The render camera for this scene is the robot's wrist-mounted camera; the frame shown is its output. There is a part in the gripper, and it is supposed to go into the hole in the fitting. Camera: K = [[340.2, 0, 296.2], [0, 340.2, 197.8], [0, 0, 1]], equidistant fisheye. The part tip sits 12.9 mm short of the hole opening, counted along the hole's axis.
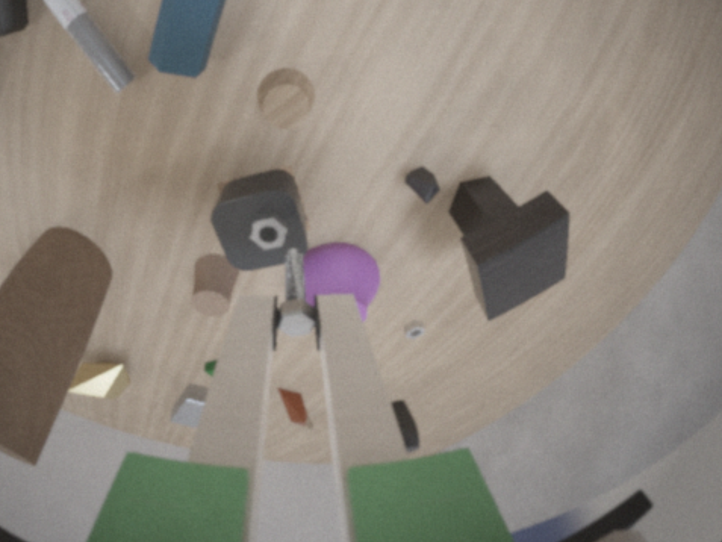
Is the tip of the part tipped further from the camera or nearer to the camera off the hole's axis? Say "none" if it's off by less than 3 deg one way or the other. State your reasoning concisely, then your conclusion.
If it were straight, the part would be seen about 35° from end-on
It's seen about 36° from end-on
Its tail end leans 36 - 35 = 1° further from the camera, so its tip points nearer to the camera
So: none
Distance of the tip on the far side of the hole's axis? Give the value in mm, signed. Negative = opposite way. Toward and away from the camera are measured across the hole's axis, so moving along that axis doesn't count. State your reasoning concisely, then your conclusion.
Tip at (293, 255), hole at (268, 234)
Gap along the axis ≈ 12.9 mm
Pushed straight in, it lands at (293, 240)
Its miss has a component of 3.8 px further from the camera
Scale that way ≈ 1.79 px/mm
Offset = 3.8 / 1.79 = 2.1 mm
So: +2.1
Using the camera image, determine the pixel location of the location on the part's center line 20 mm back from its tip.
(294, 285)
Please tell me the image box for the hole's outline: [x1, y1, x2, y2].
[258, 226, 278, 243]
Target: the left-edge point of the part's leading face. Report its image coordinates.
(285, 255)
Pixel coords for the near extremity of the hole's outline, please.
(268, 226)
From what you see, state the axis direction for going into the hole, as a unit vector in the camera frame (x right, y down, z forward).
[-0.01, -0.43, 0.90]
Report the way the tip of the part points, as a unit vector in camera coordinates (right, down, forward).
[-0.03, -0.44, 0.90]
